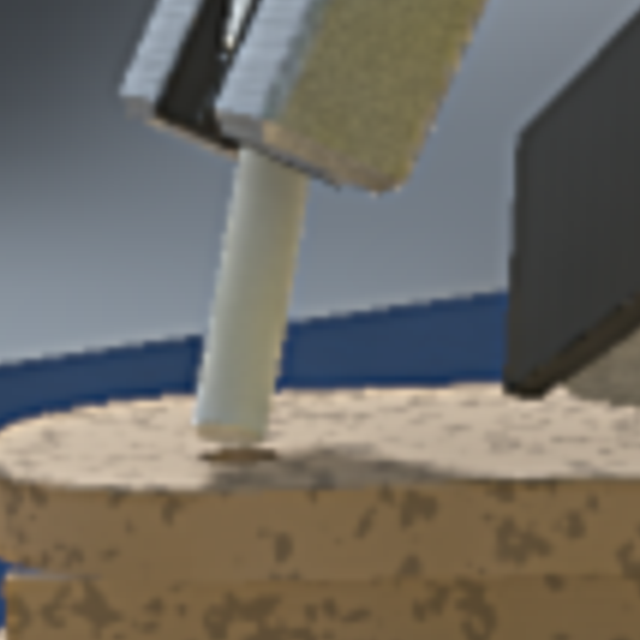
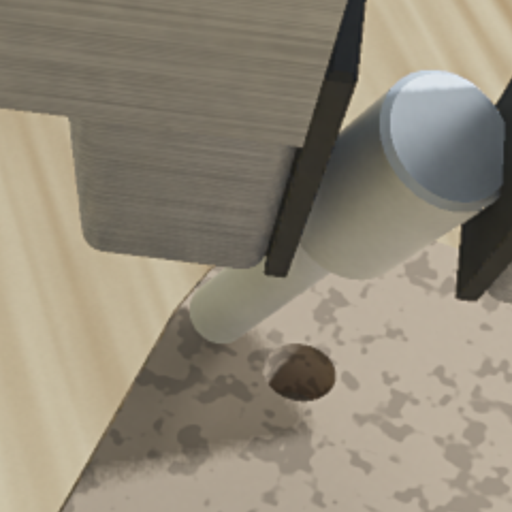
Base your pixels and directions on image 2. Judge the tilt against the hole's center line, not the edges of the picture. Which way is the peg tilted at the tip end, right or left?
Left
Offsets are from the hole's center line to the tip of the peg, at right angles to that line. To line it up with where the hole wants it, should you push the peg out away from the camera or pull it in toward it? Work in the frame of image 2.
Pull in
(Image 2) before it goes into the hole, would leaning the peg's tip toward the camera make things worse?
no
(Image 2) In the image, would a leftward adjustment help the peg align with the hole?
No
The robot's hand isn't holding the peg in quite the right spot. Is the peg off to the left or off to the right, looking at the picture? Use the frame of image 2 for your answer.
It's off to the left.
